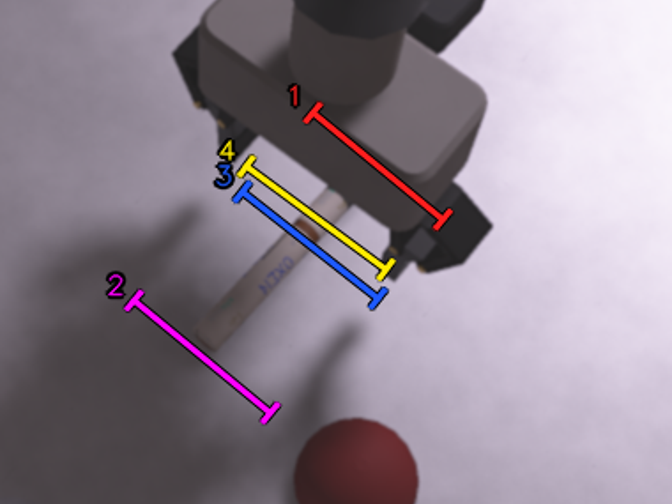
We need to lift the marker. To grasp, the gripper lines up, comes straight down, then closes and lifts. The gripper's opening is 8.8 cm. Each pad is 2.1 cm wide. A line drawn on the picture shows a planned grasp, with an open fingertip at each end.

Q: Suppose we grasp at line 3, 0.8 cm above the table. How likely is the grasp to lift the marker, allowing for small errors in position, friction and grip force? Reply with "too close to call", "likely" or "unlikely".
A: likely
